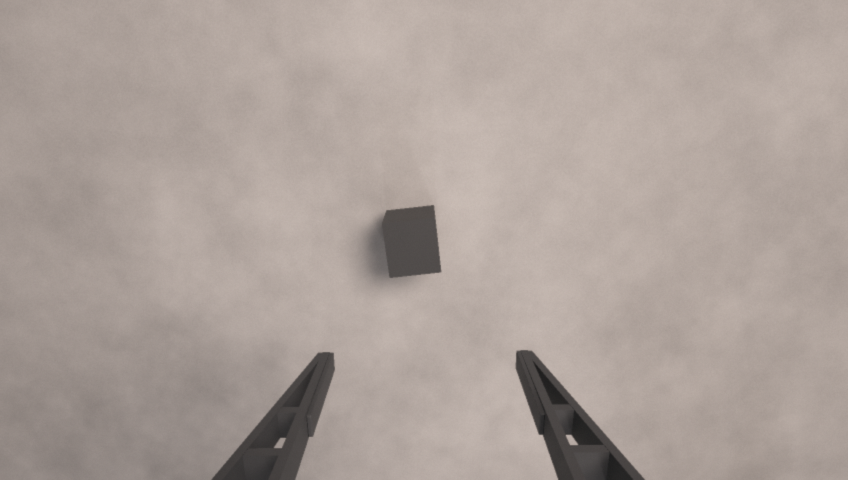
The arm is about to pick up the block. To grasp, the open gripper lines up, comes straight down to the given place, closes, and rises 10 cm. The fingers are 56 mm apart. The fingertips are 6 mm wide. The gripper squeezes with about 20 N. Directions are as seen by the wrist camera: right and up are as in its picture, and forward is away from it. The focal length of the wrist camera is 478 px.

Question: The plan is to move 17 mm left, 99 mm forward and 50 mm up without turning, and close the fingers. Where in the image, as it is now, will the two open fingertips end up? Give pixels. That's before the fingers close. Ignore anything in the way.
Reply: (337, 216) and (445, 215)

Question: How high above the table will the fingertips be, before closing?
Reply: 28 mm

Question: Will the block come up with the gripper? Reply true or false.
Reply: false

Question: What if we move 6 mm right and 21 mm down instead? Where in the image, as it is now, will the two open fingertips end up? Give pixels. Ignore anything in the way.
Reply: (353, 430) and (534, 428)

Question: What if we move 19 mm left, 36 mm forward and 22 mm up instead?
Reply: (303, 279) and (449, 278)

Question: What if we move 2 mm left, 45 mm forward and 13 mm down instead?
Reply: (350, 365) and (489, 364)

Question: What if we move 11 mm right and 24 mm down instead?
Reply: (369, 439) and (550, 437)
